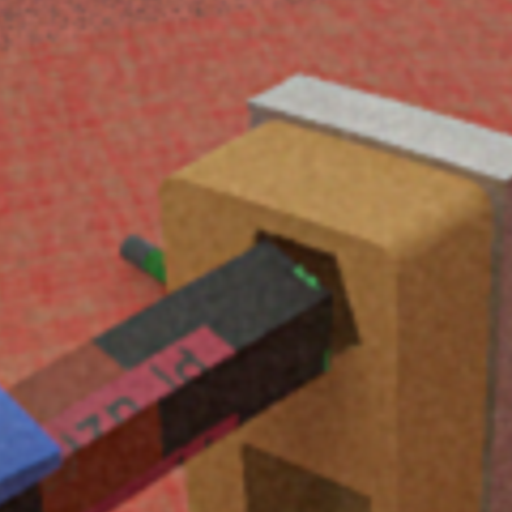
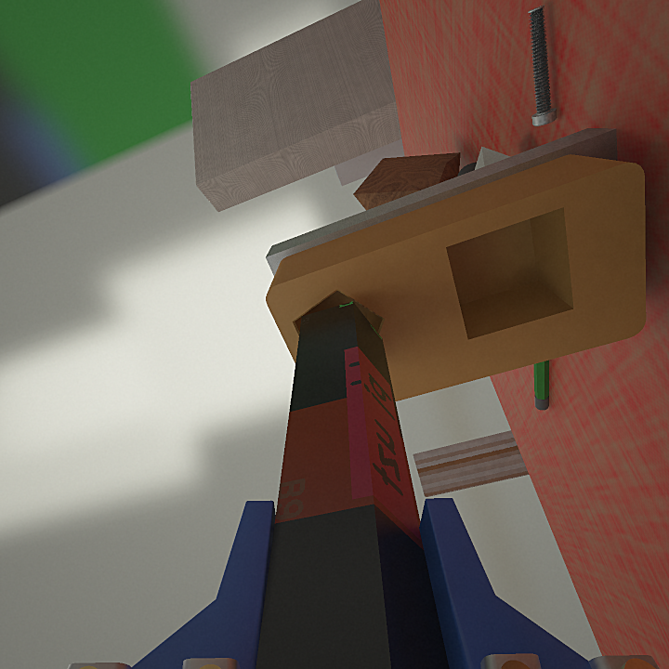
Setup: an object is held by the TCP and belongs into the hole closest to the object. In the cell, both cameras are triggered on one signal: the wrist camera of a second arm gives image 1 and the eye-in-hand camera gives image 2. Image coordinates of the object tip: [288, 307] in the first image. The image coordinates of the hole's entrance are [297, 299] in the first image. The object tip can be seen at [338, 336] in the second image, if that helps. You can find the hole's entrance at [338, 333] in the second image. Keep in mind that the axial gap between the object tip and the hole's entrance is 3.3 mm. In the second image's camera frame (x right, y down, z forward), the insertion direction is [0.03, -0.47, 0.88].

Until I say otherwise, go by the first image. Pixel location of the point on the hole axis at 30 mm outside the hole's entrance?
[198, 366]
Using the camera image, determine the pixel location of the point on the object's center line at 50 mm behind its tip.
[103, 419]
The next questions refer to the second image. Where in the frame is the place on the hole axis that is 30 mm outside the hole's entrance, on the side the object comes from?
[338, 382]
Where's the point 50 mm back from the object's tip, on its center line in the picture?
[341, 447]
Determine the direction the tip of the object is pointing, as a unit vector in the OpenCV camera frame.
[0.01, -0.52, 0.86]
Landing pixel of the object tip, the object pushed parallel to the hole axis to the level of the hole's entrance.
[338, 332]
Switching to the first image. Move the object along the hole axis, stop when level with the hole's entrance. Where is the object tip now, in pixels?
[299, 300]
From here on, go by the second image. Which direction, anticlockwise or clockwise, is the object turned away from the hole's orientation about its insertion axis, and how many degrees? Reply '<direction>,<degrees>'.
clockwise,20
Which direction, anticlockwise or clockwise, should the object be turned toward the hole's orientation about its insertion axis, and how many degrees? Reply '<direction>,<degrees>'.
anticlockwise,20
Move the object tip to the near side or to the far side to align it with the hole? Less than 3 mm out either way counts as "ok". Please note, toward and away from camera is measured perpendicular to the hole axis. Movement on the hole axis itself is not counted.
ok
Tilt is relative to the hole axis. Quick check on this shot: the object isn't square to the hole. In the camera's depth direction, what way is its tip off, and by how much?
Toward the camera, 3°
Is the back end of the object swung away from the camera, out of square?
Yes
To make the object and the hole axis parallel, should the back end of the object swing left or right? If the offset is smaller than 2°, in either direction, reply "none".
none
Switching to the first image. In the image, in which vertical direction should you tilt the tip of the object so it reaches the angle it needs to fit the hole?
Up
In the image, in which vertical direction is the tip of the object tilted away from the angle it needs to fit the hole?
Down
